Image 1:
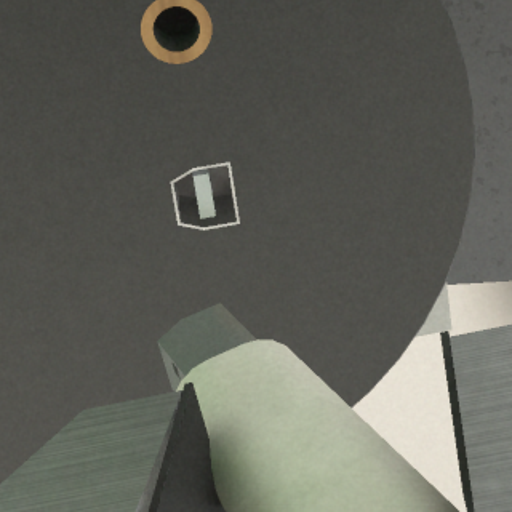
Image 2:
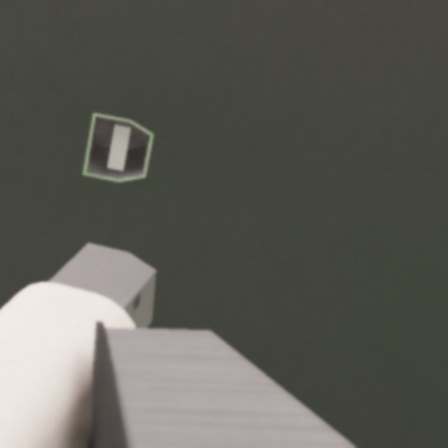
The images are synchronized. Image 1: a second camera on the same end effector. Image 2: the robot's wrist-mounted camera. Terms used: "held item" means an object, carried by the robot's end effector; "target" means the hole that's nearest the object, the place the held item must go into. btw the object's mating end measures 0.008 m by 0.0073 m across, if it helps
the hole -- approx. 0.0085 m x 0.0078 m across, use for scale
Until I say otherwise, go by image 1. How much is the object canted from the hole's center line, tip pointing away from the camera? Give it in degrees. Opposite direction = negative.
2

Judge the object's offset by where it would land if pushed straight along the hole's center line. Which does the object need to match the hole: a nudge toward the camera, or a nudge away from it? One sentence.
It needs a nudge toward the camera.

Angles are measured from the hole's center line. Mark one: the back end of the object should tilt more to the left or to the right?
left

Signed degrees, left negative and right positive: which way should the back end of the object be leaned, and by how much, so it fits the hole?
-17°

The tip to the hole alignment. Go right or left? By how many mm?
Right, 2.6 mm

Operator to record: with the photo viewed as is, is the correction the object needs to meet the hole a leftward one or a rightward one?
Rightward

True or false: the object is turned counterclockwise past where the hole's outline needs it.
True

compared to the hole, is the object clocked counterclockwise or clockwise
counterclockwise
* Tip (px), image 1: (196, 349)
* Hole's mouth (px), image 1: (204, 198)
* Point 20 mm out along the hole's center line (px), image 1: (211, 251)
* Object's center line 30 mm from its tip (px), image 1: (314, 487)
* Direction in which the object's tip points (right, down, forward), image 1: [-0.42, -0.16, 0.89]
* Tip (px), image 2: (120, 286)
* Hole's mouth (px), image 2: (118, 149)
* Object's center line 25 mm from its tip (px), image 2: (16, 403)
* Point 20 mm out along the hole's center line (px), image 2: (108, 205)
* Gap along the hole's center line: 42.7 mm
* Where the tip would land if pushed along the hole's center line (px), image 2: (139, 145)
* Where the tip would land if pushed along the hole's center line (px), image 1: (186, 209)
